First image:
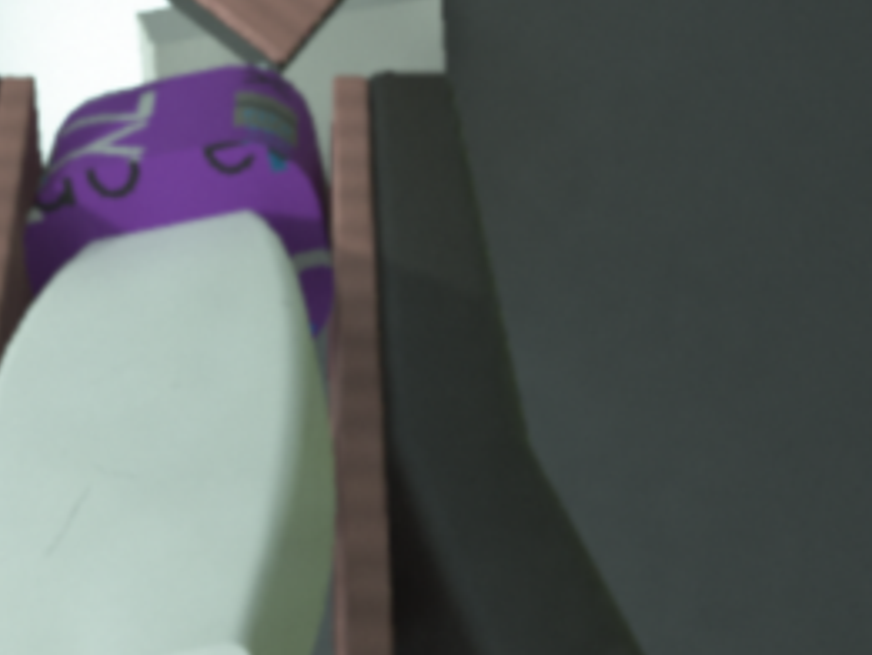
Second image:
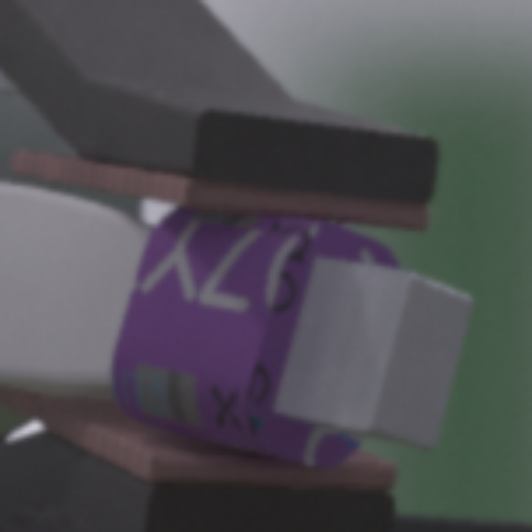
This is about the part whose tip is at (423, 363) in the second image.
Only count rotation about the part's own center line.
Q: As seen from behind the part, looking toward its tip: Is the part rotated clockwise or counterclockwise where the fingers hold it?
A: Counterclockwise

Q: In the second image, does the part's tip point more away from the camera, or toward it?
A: Toward

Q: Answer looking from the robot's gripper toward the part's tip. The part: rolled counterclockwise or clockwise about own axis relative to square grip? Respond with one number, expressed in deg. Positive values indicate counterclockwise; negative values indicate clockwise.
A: 12

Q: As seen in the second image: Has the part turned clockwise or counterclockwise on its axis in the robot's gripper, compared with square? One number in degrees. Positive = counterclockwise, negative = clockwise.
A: -12
